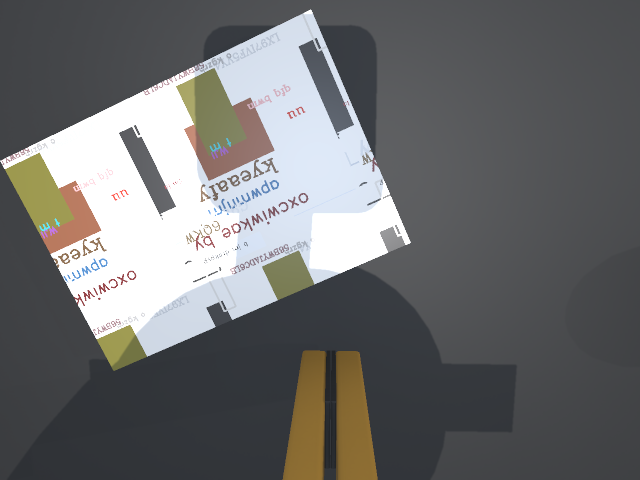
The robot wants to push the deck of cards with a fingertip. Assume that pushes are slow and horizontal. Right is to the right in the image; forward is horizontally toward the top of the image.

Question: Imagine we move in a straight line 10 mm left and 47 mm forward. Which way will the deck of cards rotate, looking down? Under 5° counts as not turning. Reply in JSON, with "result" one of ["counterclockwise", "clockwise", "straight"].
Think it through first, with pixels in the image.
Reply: The push goes from [330, 377] to [295, 226].
In the image, it goes mostly up.
The center of mass is at [214, 199].
The push's line passes right of the center of mass.
Pushing up, right of the center of mass, turns it counterclockwise.
Answer: {"result": "counterclockwise"}

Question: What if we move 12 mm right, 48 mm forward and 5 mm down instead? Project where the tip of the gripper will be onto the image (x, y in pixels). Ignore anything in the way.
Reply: [372, 220]

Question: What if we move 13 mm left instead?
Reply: [289, 377]
